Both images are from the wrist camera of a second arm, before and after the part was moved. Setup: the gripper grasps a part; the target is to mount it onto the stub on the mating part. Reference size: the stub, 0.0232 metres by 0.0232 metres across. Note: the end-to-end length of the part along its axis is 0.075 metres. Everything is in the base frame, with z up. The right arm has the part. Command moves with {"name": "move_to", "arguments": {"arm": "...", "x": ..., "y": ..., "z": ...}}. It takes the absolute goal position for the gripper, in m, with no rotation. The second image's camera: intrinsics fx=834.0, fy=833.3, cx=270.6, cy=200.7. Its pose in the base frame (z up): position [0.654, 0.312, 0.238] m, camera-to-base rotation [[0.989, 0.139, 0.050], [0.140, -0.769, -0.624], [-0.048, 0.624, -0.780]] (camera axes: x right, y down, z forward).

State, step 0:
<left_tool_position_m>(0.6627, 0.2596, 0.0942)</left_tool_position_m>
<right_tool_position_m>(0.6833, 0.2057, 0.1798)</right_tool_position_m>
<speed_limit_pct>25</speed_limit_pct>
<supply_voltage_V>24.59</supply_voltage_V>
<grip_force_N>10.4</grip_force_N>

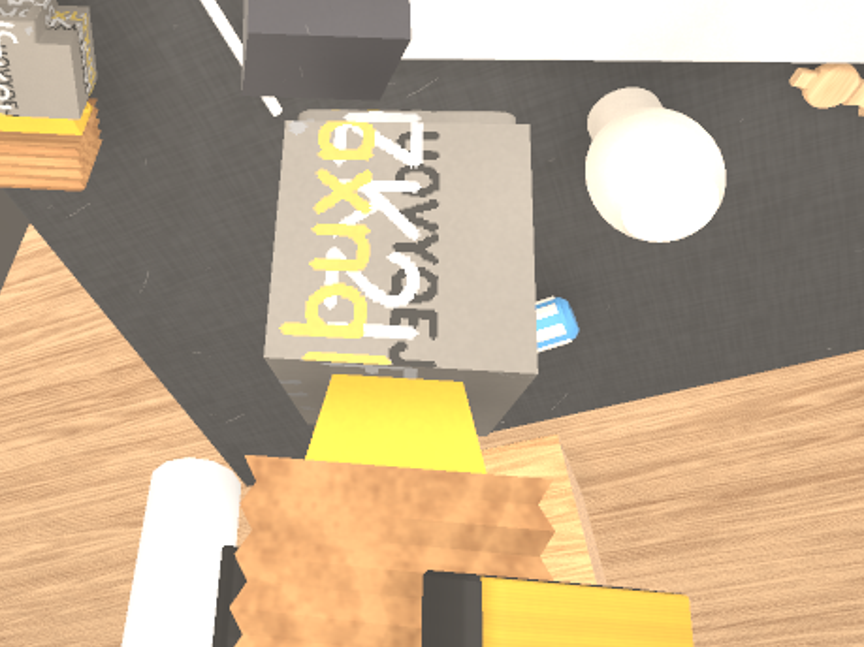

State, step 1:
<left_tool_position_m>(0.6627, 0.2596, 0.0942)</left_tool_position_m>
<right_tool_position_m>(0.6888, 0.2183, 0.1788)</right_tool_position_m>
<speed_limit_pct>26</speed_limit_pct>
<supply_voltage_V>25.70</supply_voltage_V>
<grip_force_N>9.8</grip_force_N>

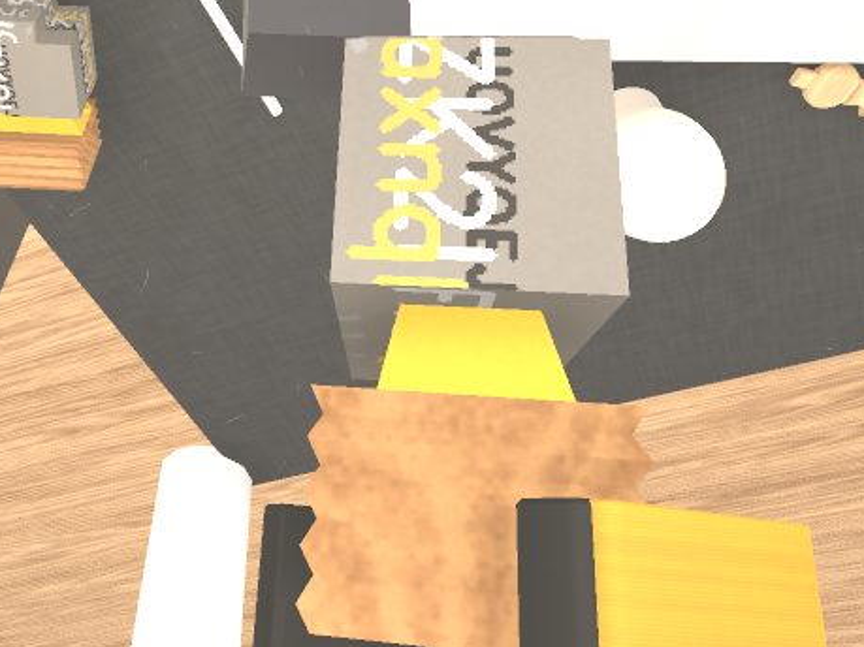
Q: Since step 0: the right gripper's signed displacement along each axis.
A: (0.0055, 0.0126, -0.0010)
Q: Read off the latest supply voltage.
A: 25.70 V
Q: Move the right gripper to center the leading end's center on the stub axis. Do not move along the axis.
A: {"name": "move_to", "arguments": {"arm": "right", "x": 0.6675, "y": 0.2165, "z": 0.1804}}
